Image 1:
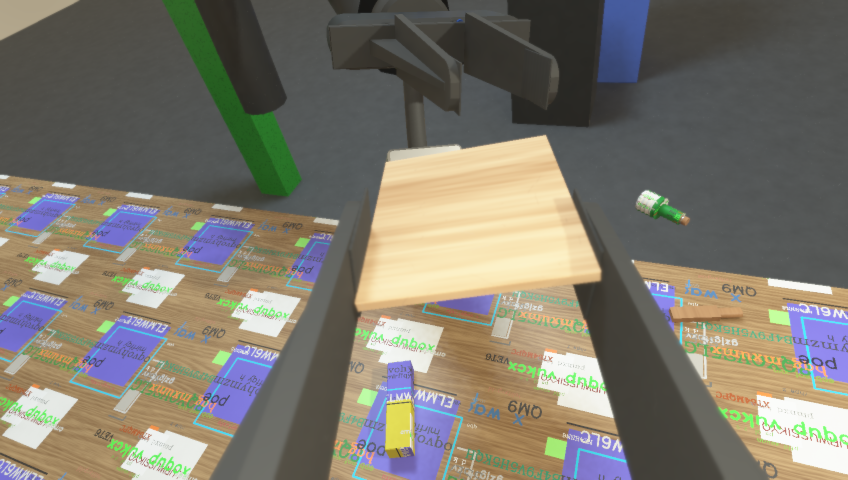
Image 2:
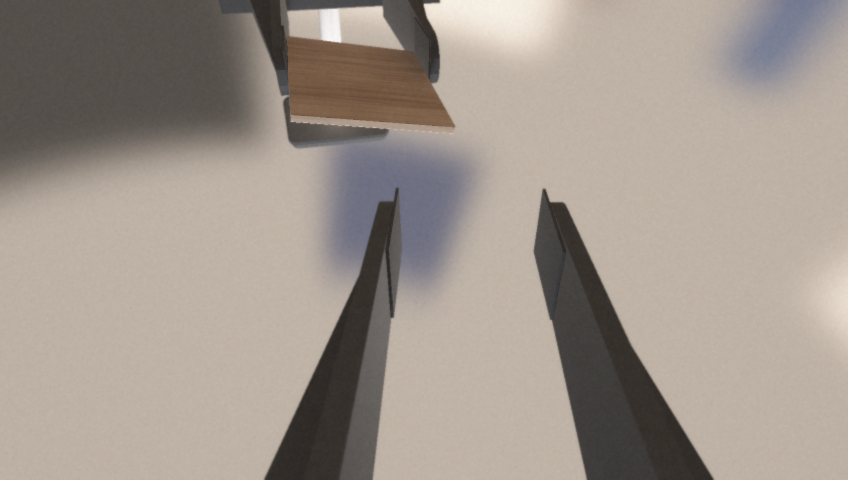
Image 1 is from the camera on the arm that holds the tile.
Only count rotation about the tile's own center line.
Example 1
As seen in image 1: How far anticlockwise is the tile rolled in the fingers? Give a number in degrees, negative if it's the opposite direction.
+11

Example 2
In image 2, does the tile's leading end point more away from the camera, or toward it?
toward

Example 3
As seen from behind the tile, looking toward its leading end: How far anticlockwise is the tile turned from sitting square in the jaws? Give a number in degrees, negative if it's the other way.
+11

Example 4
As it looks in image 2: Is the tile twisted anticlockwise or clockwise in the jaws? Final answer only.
clockwise

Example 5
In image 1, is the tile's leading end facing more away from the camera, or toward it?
away

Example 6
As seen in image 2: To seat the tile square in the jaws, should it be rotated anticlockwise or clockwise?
anticlockwise
